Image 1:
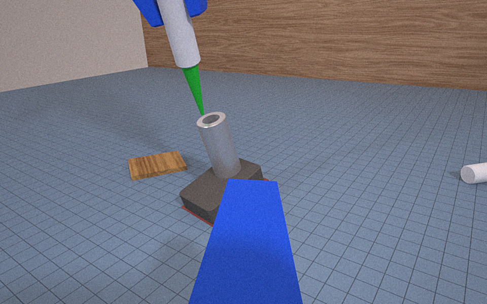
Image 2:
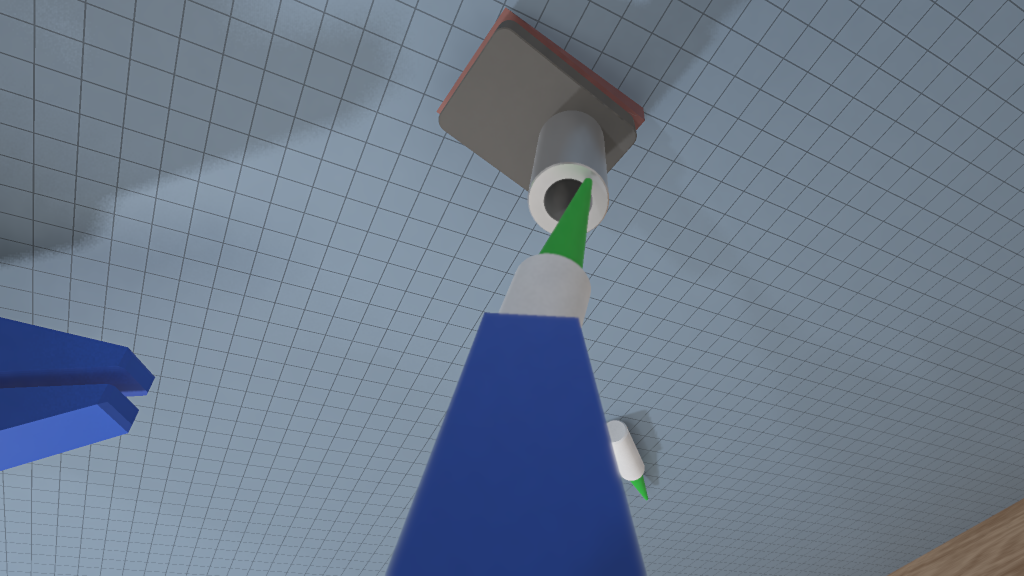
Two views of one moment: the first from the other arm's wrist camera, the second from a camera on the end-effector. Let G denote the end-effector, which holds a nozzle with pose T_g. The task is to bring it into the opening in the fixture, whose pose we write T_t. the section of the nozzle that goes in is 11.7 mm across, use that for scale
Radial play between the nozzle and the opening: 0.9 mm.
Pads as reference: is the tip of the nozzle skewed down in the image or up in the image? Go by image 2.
up
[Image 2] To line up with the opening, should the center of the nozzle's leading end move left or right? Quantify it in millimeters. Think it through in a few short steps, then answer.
Tip at [588, 181], opening at [568, 201]
Gap along the axis ≈ 2.4 mm
Pushed straight in, it lands at [588, 178]
Its miss has a component of 19.7 px right
Scale that way ≈ 3.7 px/mm
Offset = 19.7 / 3.7 = 5.3 mm
=> 5.3 mm left
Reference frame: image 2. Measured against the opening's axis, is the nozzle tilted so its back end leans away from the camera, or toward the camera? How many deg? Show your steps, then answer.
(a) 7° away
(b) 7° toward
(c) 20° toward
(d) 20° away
Tip at [588, 181]
50 mm back along its center line: [546, 302]
If it were straight, that would be at [589, 279]
The difference has a component of 26.0 px away from the camera
At about 4.21 px/mm, that's 26.0 / 4.21 = 6.2 mm
Its back end leans asin(6.2 / 50) = 7° that way, so its tip points toward the camera
=> a
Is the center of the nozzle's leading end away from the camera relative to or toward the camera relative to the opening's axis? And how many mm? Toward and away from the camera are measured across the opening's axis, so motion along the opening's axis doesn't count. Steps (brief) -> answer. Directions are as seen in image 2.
Image 2: tip at [588, 181], opening at [568, 201]
Image 1: tip at [202, 114], opening at [210, 119]
Let g be the gap along the axis, d the offset away from image 2's camera, and s the offset to the right in image 2
s ≈ 5.3 mm
In image 2 it looks -5.4 mm out along the axis: 0.41 g + 0.91 d - 0.03 s = -5.4
In image 1 it looks 5.3 mm out along the axis: 0.9 g - 0.14 d + 0.41 s = 5.3
Solving: g = 2.4 mm, d = -6.8 mm
=> 6.8 mm toward
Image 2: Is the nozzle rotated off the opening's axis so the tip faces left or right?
right
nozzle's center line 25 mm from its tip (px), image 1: [194, 86]
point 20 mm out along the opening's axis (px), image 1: [202, 94]
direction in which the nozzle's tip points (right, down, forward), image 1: [0.12, 0.71, 0.70]
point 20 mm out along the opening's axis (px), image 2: [566, 234]
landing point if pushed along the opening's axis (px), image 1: [203, 117]
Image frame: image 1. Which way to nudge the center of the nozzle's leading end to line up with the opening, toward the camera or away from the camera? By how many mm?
7.2 mm toward
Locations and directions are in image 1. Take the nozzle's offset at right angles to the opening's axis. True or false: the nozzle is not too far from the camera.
False
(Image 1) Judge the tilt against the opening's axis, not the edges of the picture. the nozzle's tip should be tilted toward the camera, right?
yes
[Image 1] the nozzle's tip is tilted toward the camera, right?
no
